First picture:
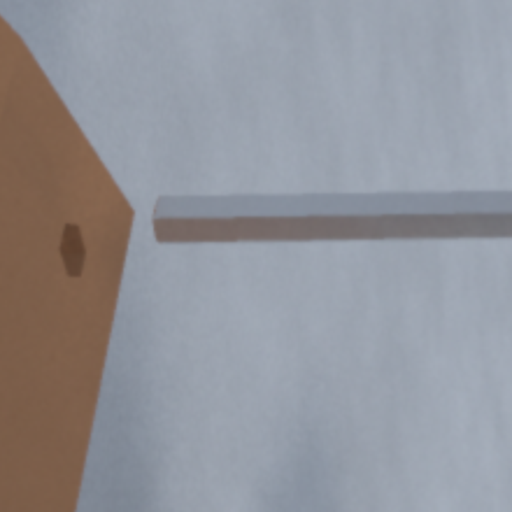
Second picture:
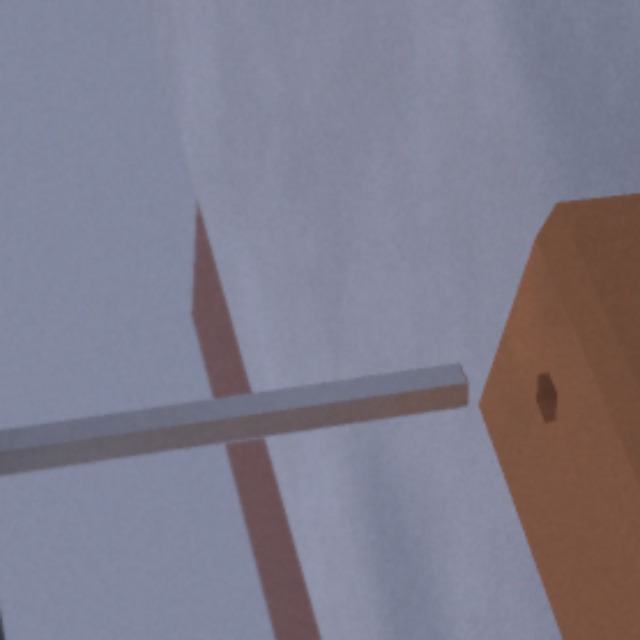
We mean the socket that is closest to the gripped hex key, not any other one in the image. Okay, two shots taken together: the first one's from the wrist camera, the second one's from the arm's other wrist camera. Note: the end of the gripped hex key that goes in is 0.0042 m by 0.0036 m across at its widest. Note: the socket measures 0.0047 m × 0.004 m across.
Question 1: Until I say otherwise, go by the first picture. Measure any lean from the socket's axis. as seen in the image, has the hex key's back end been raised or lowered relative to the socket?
it's been lowered.
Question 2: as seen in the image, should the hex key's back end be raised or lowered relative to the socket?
it should be raised.
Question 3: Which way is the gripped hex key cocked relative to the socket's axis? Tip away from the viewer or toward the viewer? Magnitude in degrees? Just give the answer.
away, 0.8°
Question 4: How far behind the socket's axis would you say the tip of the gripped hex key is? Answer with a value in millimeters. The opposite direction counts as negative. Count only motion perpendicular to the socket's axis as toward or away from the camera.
1.2
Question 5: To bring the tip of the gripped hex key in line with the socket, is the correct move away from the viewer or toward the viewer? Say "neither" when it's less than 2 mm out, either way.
neither
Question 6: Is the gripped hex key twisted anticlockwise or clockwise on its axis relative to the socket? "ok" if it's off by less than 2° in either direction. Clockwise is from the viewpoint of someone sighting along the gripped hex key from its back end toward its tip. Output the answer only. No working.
ok
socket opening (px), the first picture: (73, 250)
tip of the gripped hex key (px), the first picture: (160, 220)
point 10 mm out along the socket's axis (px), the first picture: (203, 238)
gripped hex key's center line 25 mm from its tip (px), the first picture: (483, 215)
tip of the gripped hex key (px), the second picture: (460, 385)
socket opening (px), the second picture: (546, 397)
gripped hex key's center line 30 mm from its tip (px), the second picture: (100, 439)
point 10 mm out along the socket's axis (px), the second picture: (423, 411)
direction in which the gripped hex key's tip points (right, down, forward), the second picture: [0.99, -0.14, 0.05]
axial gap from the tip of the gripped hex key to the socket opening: 6.4 mm
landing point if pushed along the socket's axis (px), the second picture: (538, 377)
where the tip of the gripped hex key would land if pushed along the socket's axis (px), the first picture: (78, 227)
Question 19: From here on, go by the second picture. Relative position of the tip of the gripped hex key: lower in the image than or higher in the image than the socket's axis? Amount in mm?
higher, 1.7 mm
